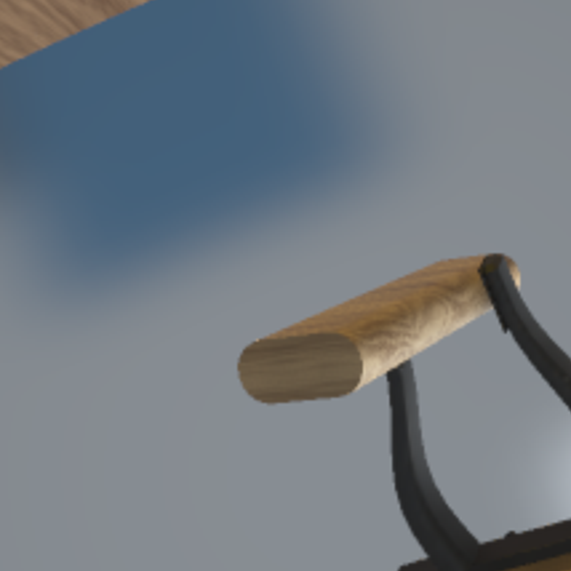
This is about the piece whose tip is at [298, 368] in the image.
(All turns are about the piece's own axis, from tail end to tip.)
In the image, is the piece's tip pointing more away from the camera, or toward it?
Toward
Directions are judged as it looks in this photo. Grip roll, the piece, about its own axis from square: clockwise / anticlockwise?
Clockwise
